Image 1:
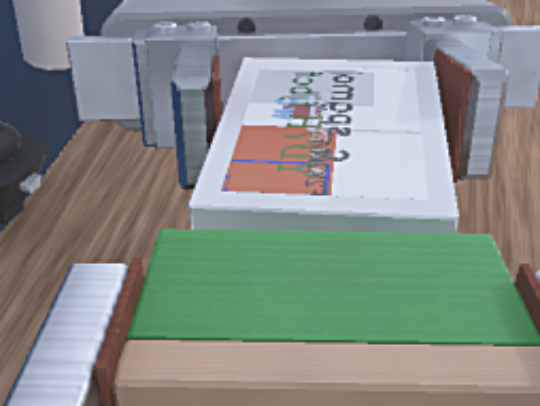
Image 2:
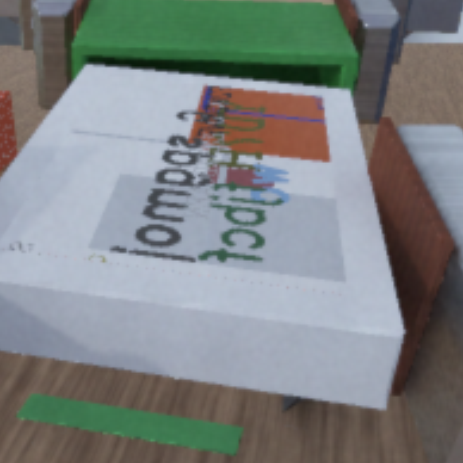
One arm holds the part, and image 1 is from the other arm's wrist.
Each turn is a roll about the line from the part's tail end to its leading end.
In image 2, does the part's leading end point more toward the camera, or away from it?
away
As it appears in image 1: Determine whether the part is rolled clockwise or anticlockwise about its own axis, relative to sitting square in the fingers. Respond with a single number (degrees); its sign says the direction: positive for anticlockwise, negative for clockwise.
1
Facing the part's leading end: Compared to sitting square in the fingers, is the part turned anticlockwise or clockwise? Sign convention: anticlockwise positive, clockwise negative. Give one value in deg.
1
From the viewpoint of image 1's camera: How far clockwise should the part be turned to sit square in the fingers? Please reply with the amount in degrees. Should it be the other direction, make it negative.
1
